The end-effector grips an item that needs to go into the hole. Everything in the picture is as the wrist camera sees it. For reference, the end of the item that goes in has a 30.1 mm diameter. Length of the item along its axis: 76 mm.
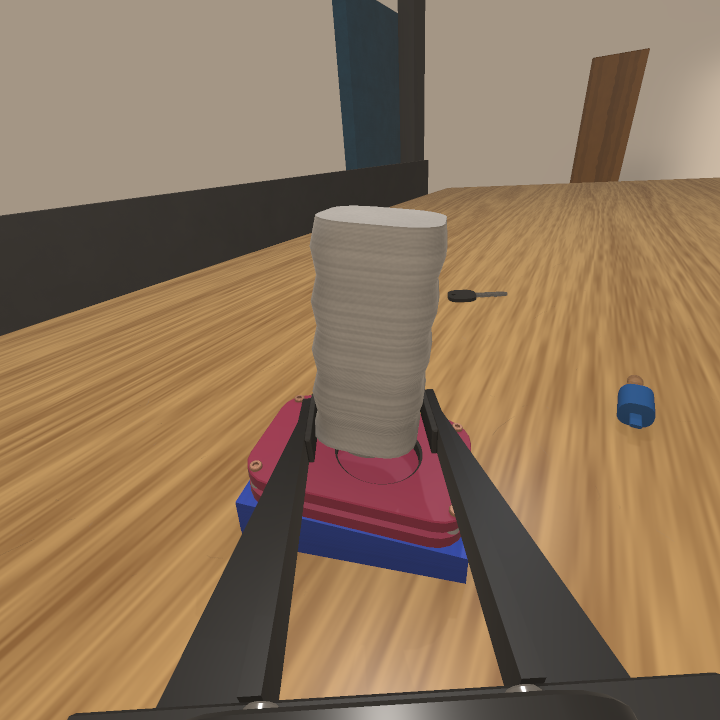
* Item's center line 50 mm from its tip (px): [376, 307]
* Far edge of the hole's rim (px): [380, 422]
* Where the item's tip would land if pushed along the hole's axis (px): [366, 449]
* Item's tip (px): [367, 436]

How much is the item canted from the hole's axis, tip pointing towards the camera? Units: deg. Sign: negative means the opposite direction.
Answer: +1
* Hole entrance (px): [378, 449]
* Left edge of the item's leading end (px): [337, 433]
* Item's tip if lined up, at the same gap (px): [379, 436]
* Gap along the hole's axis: 0.66 cm
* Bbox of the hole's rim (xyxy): [337, 422, 420, 482]
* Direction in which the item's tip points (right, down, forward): [-0.05, 0.87, 0.49]
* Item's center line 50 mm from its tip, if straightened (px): [375, 309]

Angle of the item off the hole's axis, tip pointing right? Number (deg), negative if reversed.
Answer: 0
